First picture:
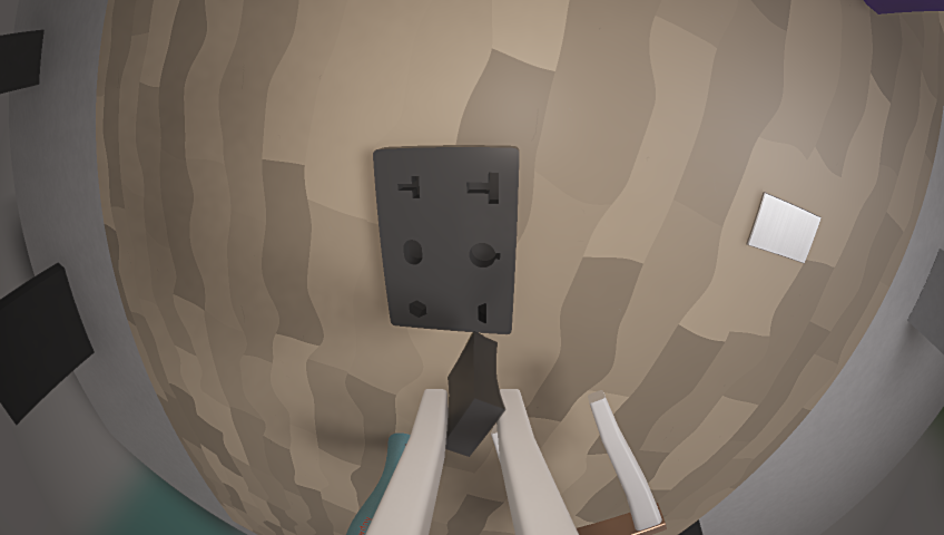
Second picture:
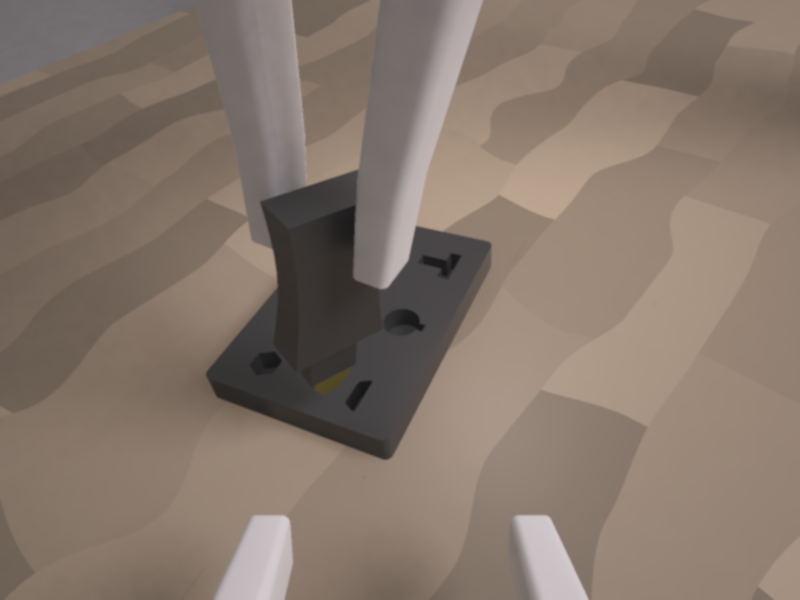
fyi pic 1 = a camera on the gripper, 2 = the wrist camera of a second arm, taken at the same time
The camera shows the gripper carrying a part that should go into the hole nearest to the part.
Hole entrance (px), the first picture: [482, 313]
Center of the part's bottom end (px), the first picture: [471, 336]
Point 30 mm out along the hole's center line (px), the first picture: [474, 349]
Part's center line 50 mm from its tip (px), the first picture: [471, 401]
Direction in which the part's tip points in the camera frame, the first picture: [0.00, -0.33, 0.95]
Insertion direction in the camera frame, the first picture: [0.13, -0.42, 0.90]
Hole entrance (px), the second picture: [357, 393]
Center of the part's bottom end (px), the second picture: [329, 388]
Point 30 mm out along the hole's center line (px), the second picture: [342, 327]
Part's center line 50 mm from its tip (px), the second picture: [329, 252]
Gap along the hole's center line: 10.1 mm
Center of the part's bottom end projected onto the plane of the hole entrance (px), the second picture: [334, 408]
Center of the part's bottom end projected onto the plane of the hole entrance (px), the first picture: [474, 325]

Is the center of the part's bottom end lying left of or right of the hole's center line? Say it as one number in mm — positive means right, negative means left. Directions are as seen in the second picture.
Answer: -7.7

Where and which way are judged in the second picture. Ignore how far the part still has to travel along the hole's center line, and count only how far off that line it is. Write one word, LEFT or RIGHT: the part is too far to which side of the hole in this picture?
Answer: LEFT

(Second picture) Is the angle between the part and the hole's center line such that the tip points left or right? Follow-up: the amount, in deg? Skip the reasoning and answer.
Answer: Left, 10 deg

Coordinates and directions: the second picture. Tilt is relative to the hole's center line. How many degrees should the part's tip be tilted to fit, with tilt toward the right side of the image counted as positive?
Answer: 10°

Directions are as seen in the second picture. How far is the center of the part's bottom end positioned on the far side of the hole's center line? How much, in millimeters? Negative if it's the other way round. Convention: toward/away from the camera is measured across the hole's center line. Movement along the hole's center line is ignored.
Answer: -3.2

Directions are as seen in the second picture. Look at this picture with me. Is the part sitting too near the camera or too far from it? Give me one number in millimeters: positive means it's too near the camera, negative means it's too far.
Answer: +3.2 mm

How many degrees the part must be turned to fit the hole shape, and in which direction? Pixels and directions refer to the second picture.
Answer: 27° counterclockwise

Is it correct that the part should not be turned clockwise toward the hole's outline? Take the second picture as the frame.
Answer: Yes
